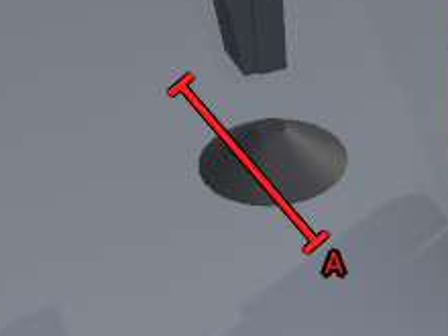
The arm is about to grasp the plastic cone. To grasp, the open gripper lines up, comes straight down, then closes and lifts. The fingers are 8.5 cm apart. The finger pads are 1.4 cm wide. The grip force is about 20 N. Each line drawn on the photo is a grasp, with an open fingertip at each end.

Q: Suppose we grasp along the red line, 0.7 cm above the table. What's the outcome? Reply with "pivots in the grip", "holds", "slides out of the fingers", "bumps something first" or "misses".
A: slides out of the fingers
